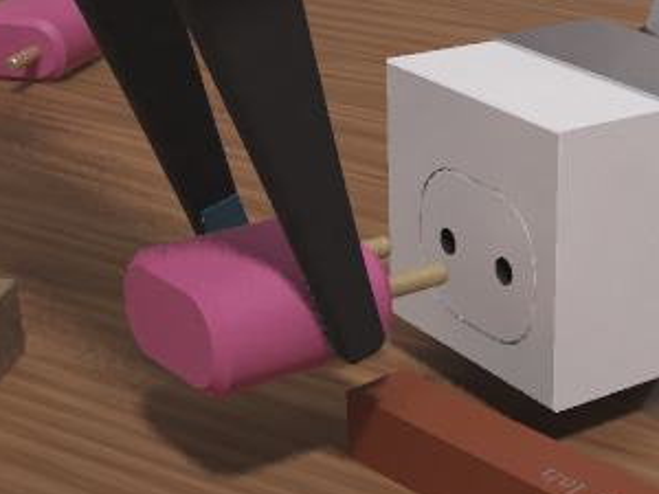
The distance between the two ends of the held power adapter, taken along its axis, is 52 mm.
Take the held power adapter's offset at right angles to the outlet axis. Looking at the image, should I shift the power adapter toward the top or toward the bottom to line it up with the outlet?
Shift it toward the bottom of the image.
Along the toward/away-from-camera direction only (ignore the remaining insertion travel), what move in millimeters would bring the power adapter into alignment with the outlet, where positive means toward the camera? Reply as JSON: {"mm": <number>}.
{"mm": 5.6}
